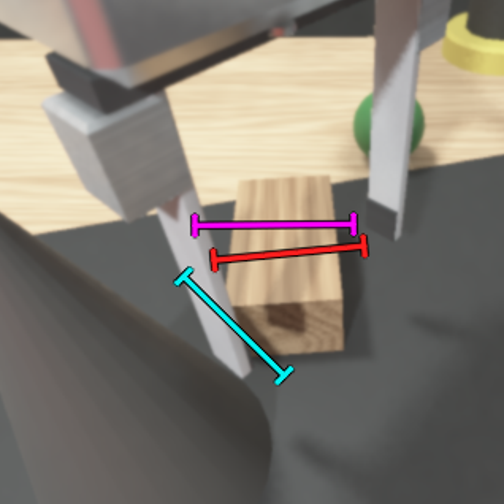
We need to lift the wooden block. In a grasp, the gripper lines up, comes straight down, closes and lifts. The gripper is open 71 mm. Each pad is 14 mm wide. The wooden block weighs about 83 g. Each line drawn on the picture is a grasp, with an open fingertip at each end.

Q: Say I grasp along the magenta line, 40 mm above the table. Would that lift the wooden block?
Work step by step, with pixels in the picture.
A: Open fingertips: (194, 225) and (353, 224)
Way in: clear.
Between the pads: nothing. They close 3 mm short of it.
Answer: No
